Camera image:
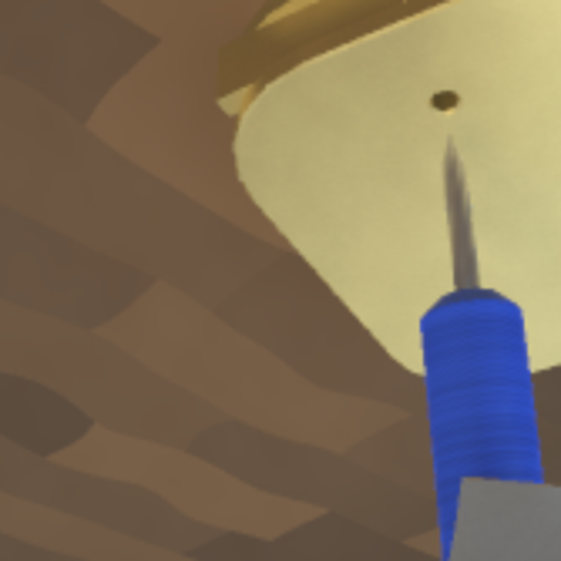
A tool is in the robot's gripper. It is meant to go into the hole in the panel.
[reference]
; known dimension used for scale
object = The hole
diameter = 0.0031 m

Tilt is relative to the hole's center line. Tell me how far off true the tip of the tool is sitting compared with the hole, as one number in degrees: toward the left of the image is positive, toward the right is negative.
-2°
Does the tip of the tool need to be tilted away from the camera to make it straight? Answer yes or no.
yes
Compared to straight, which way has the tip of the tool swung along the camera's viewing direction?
Toward the camera
